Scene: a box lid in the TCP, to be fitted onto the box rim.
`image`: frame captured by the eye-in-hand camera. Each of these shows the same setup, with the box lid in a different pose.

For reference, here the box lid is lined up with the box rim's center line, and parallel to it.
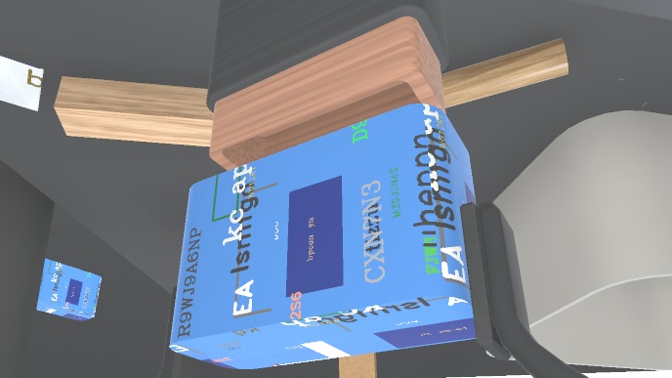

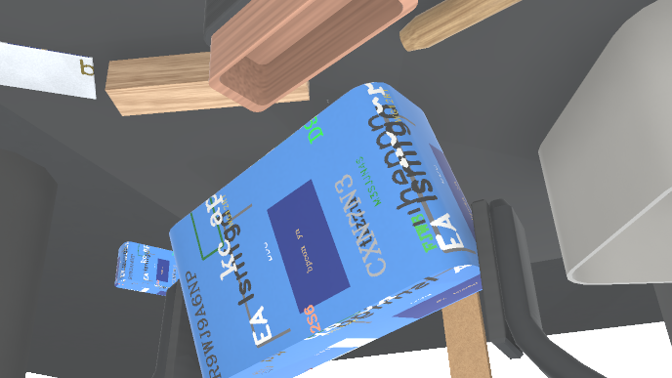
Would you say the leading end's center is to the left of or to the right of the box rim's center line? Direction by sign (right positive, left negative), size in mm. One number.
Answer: -3

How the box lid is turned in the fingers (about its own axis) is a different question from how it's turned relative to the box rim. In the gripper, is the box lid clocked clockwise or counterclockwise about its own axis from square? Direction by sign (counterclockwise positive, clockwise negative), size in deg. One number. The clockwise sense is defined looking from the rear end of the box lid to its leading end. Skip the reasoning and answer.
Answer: +6

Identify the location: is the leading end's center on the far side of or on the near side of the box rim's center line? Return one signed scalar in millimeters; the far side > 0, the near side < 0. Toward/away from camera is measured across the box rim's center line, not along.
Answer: +3

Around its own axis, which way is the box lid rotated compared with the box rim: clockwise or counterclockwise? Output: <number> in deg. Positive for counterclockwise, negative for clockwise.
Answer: -5
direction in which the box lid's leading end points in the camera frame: [-0.30, -0.88, 0.38]

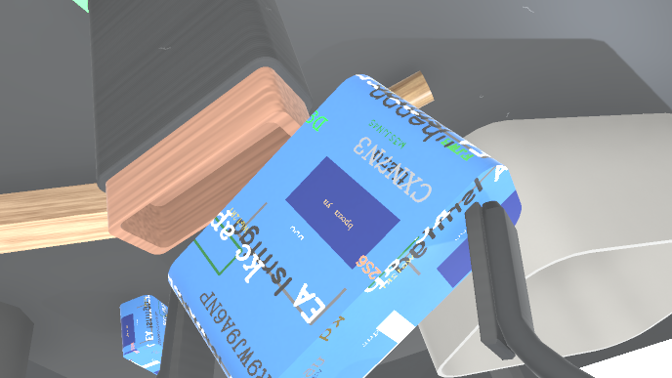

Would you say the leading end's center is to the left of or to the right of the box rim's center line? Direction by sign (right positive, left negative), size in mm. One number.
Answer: +14

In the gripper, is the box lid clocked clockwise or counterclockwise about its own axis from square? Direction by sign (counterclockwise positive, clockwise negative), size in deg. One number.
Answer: -5

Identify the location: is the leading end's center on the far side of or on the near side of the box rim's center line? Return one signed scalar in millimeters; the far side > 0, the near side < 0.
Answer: -4

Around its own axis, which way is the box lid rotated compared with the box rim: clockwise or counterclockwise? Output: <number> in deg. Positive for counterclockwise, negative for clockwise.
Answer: -3
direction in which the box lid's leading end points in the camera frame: [-0.54, -0.59, 0.60]

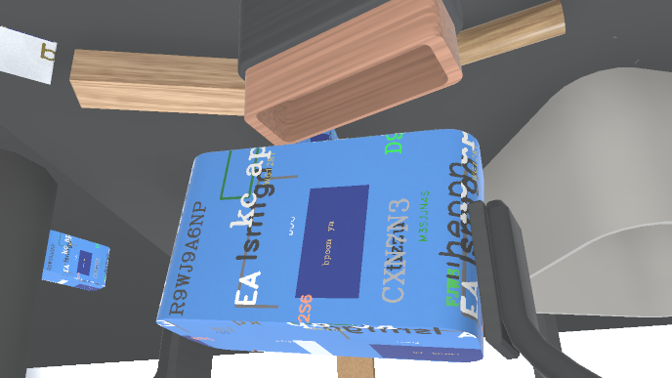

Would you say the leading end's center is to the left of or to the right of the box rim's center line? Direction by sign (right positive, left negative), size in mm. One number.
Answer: -4

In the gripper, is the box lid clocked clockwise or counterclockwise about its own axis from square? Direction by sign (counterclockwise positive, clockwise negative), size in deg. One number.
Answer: -12

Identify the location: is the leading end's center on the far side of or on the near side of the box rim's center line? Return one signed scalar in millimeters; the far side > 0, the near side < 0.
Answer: -8

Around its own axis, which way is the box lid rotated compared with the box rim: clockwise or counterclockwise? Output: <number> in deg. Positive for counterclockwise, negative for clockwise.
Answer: -12
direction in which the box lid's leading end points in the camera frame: [0.13, -0.92, 0.37]
